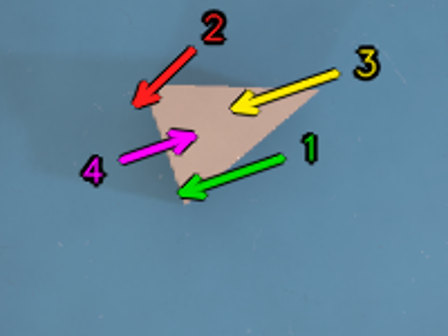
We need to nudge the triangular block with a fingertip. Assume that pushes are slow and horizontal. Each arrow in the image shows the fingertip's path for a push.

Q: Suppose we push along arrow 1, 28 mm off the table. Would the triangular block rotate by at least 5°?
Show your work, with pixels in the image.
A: The push goes from (281, 158) to (182, 192).
In the image, it goes mostly left.
The center of mass is at (214, 130).
The push's line passes below the center of mass.
Pushing left, below the center of mass, turns it clockwise.
Answer: Yes
